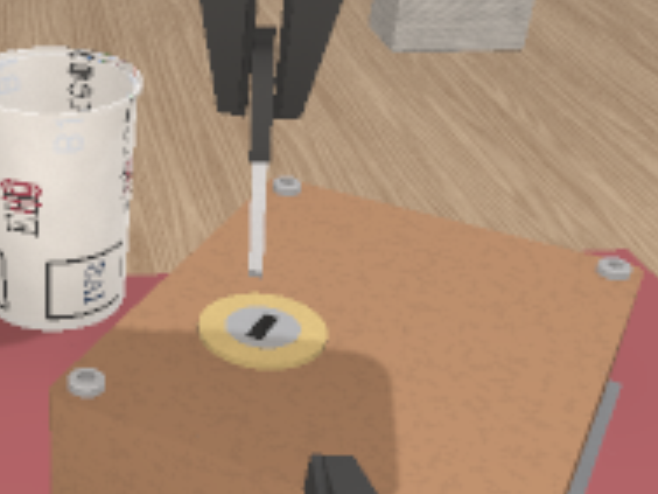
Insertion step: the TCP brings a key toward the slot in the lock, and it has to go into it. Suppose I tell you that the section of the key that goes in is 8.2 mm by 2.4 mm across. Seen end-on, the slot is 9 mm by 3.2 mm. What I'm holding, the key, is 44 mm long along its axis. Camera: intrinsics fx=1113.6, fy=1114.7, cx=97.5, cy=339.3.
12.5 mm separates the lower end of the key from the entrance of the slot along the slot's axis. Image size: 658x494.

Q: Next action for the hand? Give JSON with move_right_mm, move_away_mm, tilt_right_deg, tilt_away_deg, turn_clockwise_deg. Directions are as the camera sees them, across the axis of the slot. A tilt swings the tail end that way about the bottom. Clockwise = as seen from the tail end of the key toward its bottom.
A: {"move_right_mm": 2.3, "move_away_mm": 2.2, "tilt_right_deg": 3, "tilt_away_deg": -1, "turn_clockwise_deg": 23}
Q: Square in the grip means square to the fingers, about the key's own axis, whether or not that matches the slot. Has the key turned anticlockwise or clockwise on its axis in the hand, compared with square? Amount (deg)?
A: Unclear from this view: somewhere between 26 deg clockwise and 9 deg anticlockwise. A closer look or another angle would help.
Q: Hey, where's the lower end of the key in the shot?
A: [255, 274]
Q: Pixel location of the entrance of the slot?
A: [262, 326]
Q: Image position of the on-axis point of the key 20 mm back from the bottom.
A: [259, 171]
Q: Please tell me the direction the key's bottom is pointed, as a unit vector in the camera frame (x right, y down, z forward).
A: [0.04, 0.84, 0.54]
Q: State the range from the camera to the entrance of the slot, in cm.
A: 21.2 cm
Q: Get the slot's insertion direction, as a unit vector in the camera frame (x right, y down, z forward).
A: [-0.01, 0.83, 0.56]
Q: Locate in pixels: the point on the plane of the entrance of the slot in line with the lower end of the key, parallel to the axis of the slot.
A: [249, 332]
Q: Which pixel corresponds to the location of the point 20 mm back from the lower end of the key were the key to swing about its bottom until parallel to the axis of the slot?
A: [266, 173]
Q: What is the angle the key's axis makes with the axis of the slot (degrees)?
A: 3
